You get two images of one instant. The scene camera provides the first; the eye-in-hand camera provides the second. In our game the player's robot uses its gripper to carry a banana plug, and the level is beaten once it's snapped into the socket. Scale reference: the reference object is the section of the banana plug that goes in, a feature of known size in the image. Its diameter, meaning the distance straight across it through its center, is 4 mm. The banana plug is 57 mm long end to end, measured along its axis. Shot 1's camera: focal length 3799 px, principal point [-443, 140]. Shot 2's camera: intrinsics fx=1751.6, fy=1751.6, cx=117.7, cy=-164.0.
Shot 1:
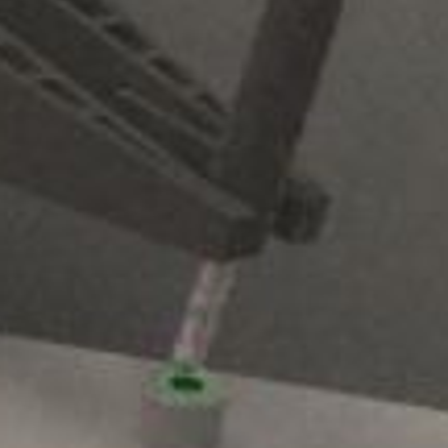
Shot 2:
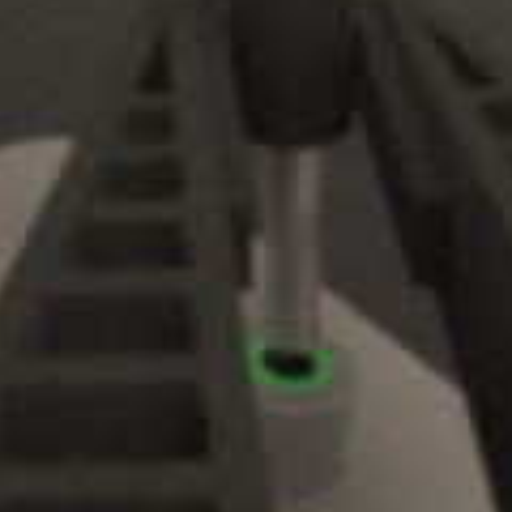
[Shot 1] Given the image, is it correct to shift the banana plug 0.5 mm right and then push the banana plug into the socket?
No. Tilt the banana plug's top 8 degrees left and 3 degrees to the near side, pivoting on its tip. Then make that move, and guide it straight in.
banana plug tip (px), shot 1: [184, 367]
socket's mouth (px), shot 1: [186, 384]
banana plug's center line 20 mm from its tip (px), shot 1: [231, 224]
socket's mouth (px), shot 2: [288, 362]
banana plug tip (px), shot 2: [293, 344]
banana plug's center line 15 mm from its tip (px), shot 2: [291, 159]
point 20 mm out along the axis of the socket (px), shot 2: [323, 126]
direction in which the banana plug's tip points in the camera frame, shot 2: [0.04, 0.96, 0.28]
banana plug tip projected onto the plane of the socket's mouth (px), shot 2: [289, 367]
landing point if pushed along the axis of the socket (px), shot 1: [182, 382]
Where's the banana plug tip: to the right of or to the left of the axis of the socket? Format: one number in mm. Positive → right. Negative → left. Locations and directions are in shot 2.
0.1
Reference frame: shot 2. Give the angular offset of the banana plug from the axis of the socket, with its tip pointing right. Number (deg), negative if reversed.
8
